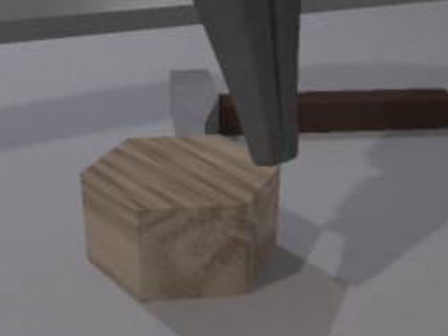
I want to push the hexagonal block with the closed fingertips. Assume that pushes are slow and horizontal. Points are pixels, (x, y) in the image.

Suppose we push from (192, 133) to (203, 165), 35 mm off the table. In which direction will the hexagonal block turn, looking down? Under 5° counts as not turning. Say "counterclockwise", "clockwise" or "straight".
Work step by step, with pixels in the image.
In the image, it goes mostly down.
The center of mass is at (182, 212). Projected to the push's height, it's at (182, 185).
The push's line passes right of the center of mass.
Pushing down, right of the center of mass, turns it clockwise.
Answer: clockwise
